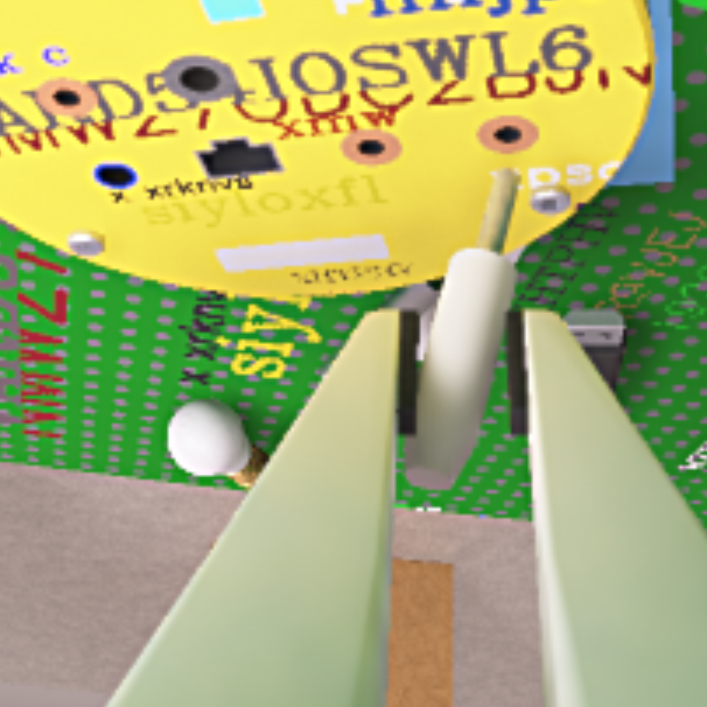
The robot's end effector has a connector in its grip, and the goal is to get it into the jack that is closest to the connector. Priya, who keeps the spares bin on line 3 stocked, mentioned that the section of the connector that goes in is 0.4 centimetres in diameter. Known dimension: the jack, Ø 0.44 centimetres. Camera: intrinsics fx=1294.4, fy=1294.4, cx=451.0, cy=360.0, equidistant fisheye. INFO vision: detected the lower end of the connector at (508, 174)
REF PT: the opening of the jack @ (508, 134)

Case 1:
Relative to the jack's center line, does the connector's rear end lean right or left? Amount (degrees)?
13° left

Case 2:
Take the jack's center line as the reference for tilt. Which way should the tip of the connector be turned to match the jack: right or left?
Left

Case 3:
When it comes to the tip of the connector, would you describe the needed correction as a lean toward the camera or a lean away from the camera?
Toward

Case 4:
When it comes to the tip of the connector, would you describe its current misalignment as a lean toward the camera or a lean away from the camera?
Away

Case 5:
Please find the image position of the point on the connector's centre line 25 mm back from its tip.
(473, 309)

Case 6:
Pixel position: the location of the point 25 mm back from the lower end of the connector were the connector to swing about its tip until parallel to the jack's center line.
(512, 317)

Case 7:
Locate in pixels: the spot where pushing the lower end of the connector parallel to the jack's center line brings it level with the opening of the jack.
(507, 134)

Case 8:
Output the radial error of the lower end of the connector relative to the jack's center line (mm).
0.1
